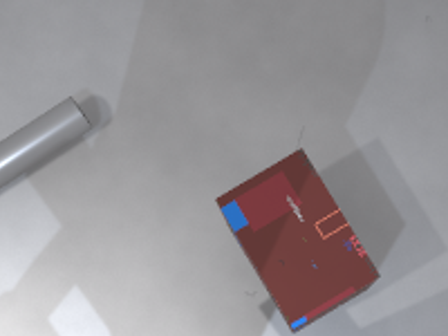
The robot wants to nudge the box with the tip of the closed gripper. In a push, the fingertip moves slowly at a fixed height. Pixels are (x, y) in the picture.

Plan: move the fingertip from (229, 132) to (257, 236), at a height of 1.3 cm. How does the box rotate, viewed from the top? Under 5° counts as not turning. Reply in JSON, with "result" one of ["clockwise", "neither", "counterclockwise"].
{"result": "counterclockwise"}
